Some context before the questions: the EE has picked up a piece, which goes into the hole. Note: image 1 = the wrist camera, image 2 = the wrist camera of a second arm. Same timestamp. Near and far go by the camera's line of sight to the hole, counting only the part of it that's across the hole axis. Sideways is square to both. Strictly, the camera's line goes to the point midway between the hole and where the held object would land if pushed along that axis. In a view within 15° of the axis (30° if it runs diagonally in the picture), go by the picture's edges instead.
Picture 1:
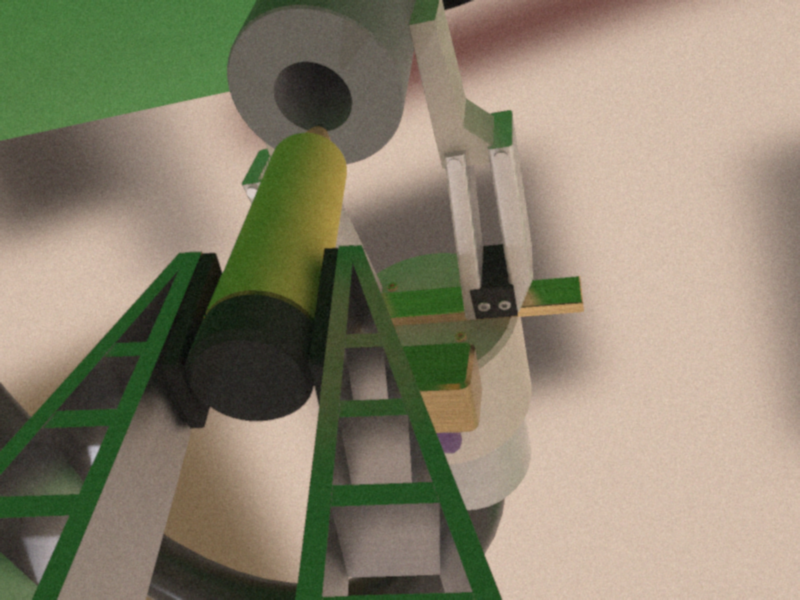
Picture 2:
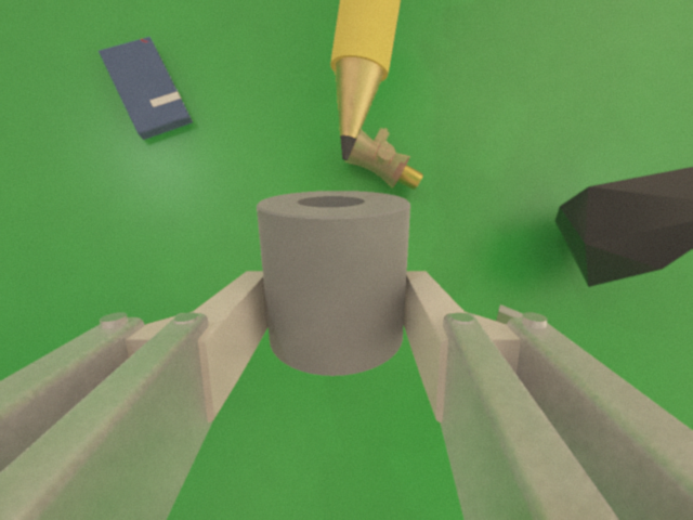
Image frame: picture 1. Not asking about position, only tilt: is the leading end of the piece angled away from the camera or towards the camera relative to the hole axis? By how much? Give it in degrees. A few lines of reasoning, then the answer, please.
Leading end at (320, 126)
50 mm back along its center line: (293, 225)
If it were straight, that would be at (274, 275)
The difference has a component of 46.0 px towards the camera
At about 3.39 px/mm, that's 46.0 / 3.39 = 13.6 mm
Its tail end leans asin(13.6 / 50) = 16° that way, so its leading end points away from the camera
Final answer: 16 deg away
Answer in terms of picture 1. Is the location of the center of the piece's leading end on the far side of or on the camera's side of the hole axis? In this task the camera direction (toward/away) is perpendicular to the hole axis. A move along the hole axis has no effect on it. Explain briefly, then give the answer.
Picture 1: leading end at (320, 126), hole at (313, 98)
Picture 2: leading end at (344, 159), hole at (331, 201)
Let g be the gap along the axis, d the offset away from picture 1's camera, and s the offset to the right in picture 1
s ≈ 4.1 mm
In picture 1 it looks 5.6 mm out along the axis: 0.58 g + 0.82 d - 0.02 s = 5.6
In picture 2 it looks 12.2 mm out along the axis: 0.99 g - 0.13 d - 0.11 s = 12.2
Solving: g = 12.5 mm, d = -1.9 mm
Final answer: Camera's side
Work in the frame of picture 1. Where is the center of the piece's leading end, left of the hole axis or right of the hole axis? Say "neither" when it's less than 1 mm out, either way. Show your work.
Leading end at (320, 126), hole at (313, 98)
Gap along the axis ≈ 12.6 mm
Pushed straight in, it lands at (329, 98)
Its miss has a component of 15.9 px right
Scale that way ≈ 3.88 px/mm
Offset = 15.9 / 3.88 = 4.1 mm
Final answer: Right
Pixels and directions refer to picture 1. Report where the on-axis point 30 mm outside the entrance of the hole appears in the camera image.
(288, 170)
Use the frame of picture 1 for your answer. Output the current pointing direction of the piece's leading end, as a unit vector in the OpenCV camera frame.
[-0.01, -0.59, 0.81]
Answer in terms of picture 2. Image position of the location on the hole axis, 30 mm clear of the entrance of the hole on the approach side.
(328, 95)
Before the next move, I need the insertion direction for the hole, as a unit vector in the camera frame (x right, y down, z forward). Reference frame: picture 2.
[0.00, 0.95, 0.31]
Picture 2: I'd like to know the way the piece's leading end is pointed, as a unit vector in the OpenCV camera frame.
[-0.16, 0.98, 0.10]
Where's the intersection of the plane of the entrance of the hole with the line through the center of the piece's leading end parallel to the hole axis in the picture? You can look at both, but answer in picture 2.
(345, 201)
